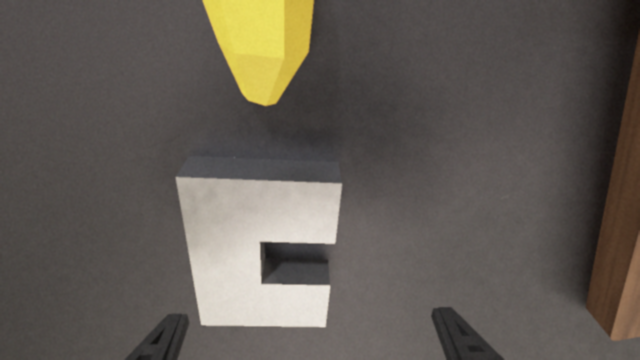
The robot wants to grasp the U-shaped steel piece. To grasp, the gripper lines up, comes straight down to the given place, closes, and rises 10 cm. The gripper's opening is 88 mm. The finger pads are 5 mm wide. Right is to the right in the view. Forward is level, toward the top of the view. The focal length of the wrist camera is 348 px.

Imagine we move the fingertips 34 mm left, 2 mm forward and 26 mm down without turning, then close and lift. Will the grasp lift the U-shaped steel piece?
Yes

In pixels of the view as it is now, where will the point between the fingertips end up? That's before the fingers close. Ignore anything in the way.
(229, 260)

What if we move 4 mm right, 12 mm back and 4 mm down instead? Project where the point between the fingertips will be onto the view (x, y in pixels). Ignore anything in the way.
(320, 324)

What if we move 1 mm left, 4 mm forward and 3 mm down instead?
(309, 299)

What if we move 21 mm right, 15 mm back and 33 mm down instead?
(356, 274)

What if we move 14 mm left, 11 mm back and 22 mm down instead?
(278, 290)
